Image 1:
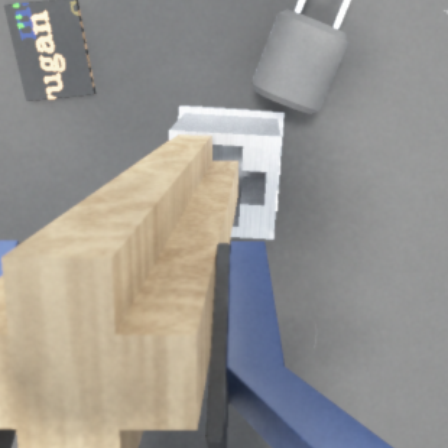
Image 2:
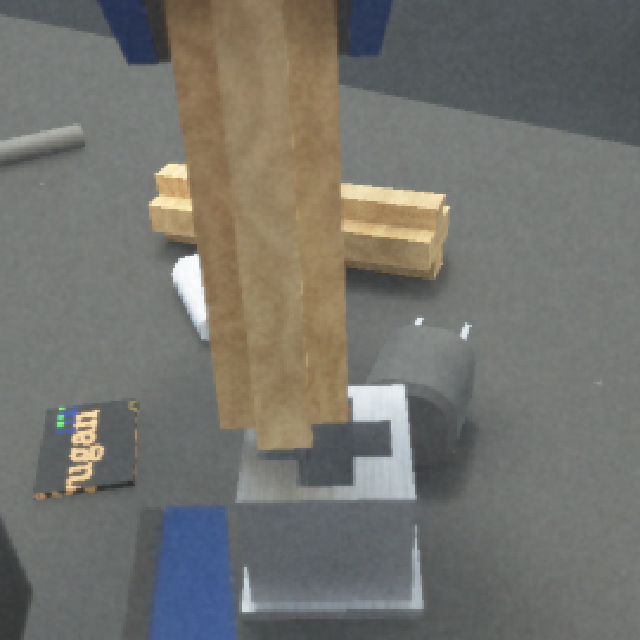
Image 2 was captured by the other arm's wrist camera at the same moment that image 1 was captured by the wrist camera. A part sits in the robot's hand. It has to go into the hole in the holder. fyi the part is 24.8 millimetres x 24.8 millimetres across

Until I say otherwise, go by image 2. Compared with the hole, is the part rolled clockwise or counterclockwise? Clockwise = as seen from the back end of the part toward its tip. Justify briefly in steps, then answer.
Across its tip, its midline runs from x=222, y=414 to x=348, y=407
Matched to the hole, that would run from x=223, y=412 to x=348, y=409
So it's rolled about 3° counterclockwise
So: Counterclockwise
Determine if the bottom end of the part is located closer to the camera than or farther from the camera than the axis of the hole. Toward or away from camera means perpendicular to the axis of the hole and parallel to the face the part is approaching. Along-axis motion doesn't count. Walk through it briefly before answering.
Image 2: tip at x=285, y=411, hole at x=326, y=439
Image 1: tip at x=195, y=177, hole at x=223, y=186
Let g be the gap along the axis, d the offset away from image 2's camera, and s the offset to the right in image 2
s ≈ -7.6 mm
In image 2 it looks 6.0 mm out along the axis: 0.74 g + 0.67 d + 0.02 s = 6.0
In image 1 it looks -0.8 mm out along the axis: 0.33 g - 0.91 d - 0.24 s = -0.8
Solving: g = 4.3 mm, d = 4.4 mm
So: Farther
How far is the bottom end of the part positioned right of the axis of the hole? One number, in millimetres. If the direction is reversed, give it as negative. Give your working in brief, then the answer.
Tip at x=285, y=411, hole at x=326, y=439
Gap along the axis ≈ 4.3 mm
Pushed straight in, it lands at x=287, y=427
Its miss has a component of 38.2 px left
Scale that way ≈ 5.05 px/mm
Offset = 38.2 / 5.05 = 7.6 mm
So: -7.6
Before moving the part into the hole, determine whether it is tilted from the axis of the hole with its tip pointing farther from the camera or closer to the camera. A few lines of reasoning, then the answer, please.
Tip at x=285, y=411
50 mm back along its center line: x=264, y=162
If it were straight, that would be at x=262, y=174
The difference has a component of 13.4 px farther from the camera
At about 2.57 px/mm, that's 13.4 / 2.57 = 5.2 mm
Its back end leans asin(5.2 / 50) = 6° that way, so its tip points closer to the camera
So: Closer
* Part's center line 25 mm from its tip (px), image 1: x=182, y=198
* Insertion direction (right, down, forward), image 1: [0.00, -0.28, 0.96]
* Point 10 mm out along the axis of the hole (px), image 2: x=323, y=400
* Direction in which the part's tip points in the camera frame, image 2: [0.05, 0.85, 0.53]
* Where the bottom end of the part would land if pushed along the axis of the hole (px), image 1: x=197, y=173
